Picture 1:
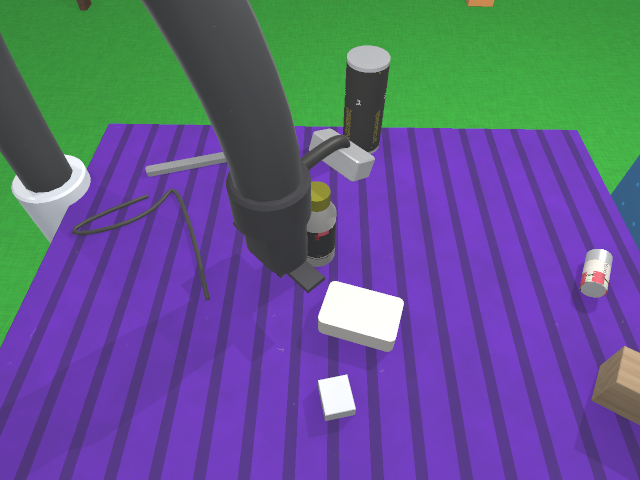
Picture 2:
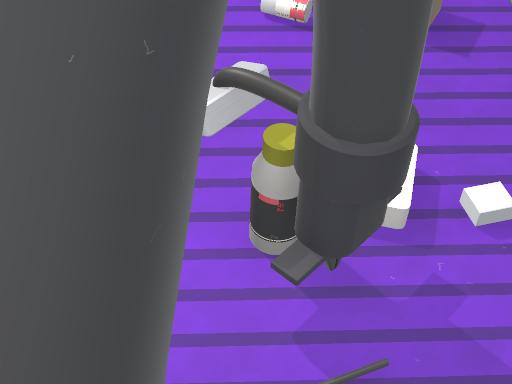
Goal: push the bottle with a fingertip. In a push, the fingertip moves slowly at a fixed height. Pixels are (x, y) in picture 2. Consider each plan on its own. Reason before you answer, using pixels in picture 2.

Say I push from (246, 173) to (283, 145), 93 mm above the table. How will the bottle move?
Center of mass: (278, 194)
The push is 93 mm up, and the edge of the base is 21 mm past the center of mass.
Tipping takes table friction over about 0.2, and most tables have more.
Answer: It starts to tip over.

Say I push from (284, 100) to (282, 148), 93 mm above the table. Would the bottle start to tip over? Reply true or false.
Center of mass: (278, 194)
The push is 93 mm up, and the edge of the base is 21 mm past the center of mass.
Tipping takes table friction over about 0.2, and most tables have more.
Answer: true
